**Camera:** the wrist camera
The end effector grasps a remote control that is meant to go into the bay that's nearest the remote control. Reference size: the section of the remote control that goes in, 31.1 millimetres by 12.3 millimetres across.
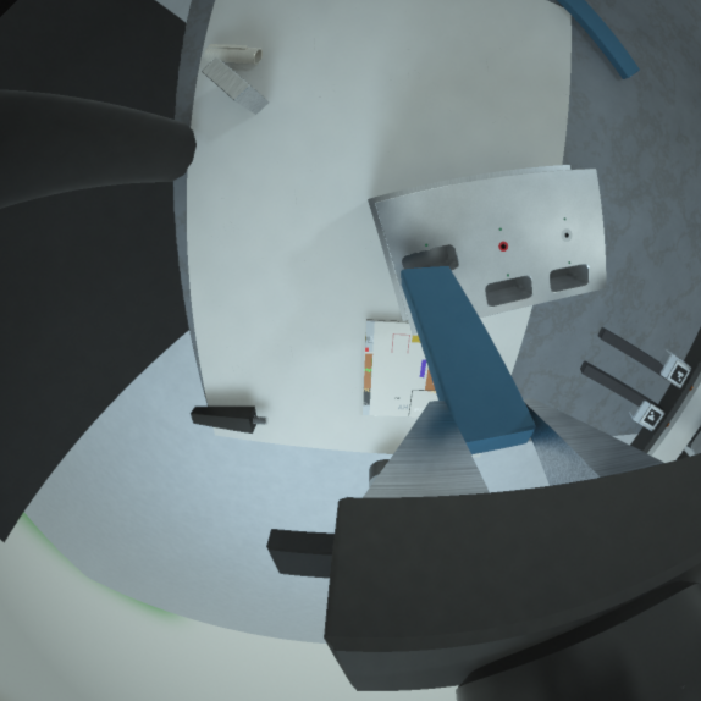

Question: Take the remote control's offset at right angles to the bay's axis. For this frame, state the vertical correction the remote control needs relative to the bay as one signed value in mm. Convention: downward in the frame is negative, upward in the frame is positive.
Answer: +7 mm
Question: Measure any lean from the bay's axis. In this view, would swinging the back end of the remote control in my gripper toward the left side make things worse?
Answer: No
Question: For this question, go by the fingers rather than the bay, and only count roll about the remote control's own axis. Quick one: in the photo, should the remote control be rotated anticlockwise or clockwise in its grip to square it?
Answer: It should be rotated clockwise in its grip.
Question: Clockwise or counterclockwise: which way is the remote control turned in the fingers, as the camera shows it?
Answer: counterclockwise
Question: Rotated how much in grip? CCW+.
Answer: +3°
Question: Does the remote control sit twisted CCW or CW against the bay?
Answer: It sits twisted 12° CW.
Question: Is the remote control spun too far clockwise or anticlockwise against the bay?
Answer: clockwise
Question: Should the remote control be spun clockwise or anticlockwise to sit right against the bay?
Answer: anticlockwise
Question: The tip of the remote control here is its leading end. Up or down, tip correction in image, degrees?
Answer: Down 16°
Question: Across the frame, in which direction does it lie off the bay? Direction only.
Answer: left
